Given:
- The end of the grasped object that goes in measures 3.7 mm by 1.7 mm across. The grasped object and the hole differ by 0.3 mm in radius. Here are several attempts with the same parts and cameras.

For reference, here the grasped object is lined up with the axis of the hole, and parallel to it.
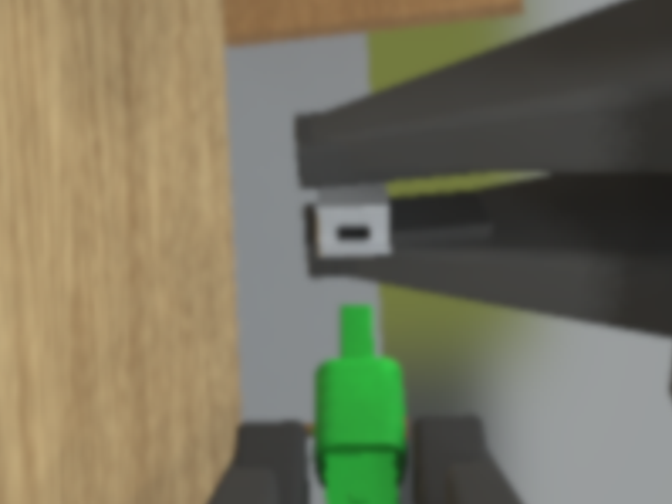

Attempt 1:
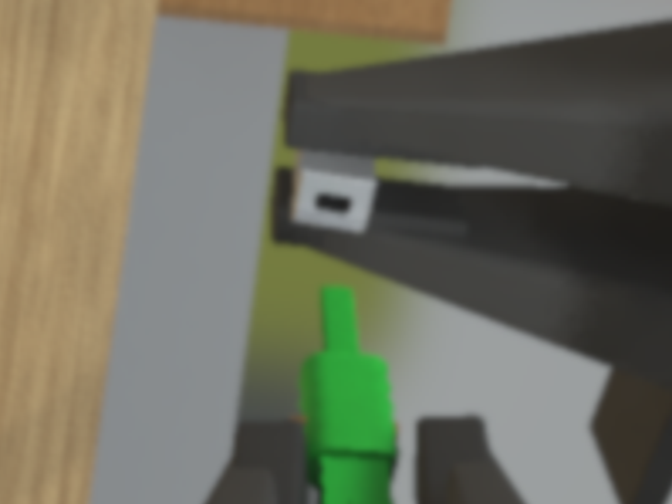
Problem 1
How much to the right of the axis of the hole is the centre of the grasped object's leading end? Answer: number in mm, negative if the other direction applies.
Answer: 0
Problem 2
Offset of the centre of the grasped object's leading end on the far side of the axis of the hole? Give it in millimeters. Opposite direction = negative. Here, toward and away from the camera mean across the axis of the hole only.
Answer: 4
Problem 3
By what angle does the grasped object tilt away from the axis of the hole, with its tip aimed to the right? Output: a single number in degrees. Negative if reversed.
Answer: -3.2

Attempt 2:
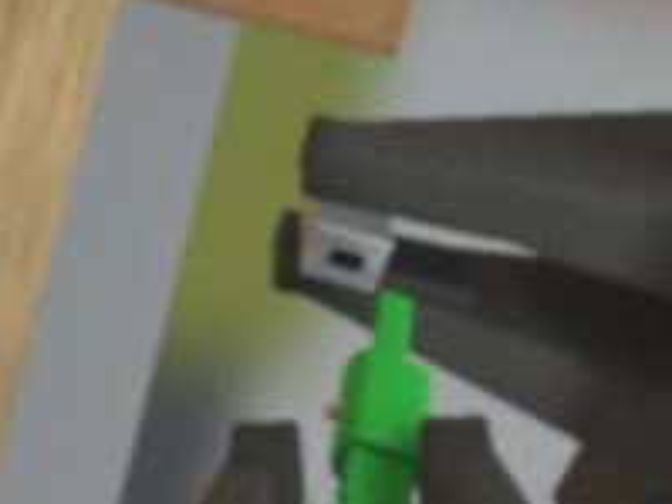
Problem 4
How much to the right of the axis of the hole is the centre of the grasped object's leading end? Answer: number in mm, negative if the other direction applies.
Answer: 5
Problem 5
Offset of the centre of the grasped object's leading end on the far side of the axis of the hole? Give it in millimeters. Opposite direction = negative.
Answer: 2
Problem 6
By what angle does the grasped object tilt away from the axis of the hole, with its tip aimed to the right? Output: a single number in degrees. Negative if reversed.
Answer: 6.4

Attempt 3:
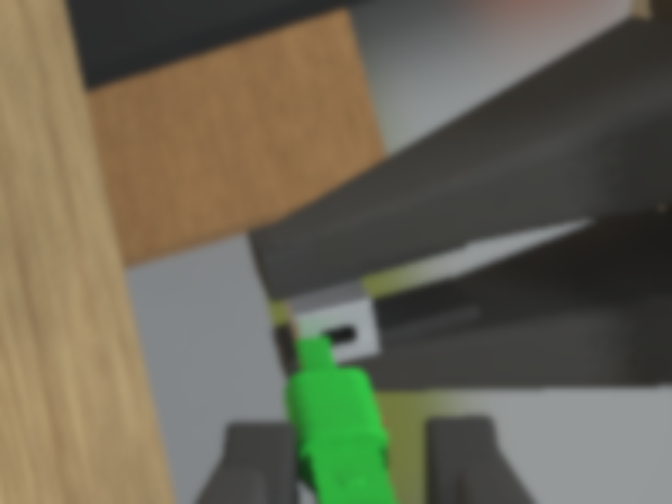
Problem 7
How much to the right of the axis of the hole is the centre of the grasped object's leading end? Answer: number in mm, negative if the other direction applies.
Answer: -3
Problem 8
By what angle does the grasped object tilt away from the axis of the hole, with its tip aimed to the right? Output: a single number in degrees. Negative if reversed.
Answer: 1.9

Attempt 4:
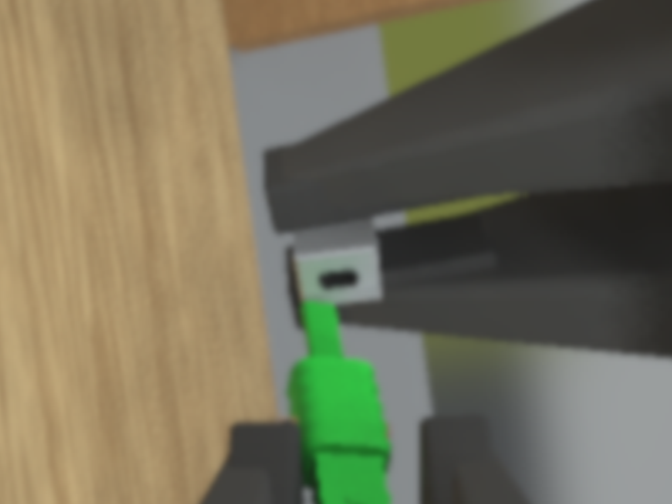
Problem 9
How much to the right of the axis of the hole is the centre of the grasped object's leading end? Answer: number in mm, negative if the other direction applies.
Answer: -2
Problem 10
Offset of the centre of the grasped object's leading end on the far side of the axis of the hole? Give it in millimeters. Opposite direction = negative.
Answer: 3
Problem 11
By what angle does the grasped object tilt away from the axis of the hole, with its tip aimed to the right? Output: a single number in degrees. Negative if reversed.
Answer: -5.1
